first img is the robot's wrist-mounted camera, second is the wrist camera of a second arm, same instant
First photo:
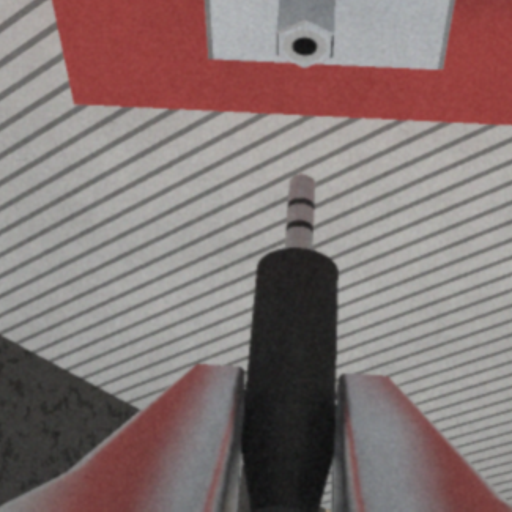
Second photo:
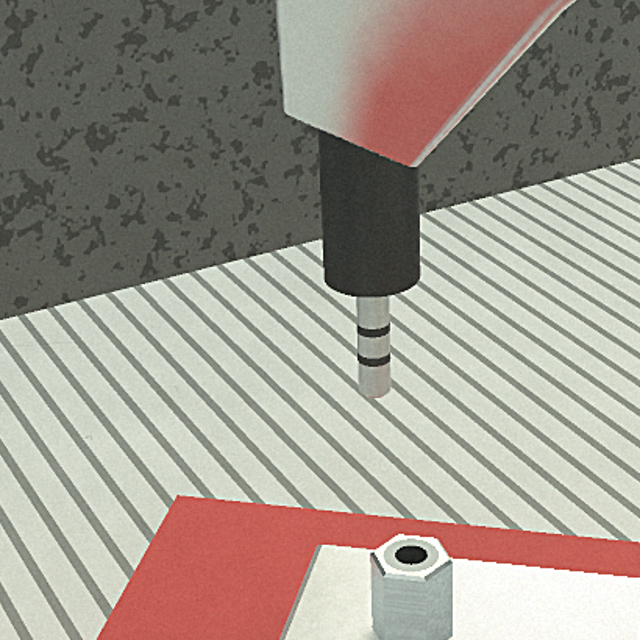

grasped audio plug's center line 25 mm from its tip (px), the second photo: (369, 177)
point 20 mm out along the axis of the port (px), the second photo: (409, 406)

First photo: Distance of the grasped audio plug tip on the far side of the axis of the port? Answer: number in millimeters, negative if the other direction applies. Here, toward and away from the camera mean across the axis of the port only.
4

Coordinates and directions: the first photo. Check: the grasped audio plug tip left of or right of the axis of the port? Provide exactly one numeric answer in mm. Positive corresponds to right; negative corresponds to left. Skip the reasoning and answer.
1

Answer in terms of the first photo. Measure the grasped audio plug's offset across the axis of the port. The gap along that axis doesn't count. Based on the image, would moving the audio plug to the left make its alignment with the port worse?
No
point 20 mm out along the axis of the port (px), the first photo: (298, 151)
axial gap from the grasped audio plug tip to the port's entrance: 22 mm
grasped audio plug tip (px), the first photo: (302, 180)
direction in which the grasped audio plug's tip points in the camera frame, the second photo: [0.05, 0.86, 0.51]
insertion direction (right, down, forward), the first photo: [0.05, -0.69, 0.72]
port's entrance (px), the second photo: (411, 555)
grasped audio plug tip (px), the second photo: (375, 392)
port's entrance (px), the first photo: (304, 46)
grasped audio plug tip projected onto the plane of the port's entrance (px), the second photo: (379, 555)
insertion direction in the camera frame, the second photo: [0.05, 0.86, 0.51]
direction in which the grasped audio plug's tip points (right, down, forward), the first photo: [0.05, -0.69, 0.72]
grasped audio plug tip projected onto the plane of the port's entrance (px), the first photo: (309, 64)
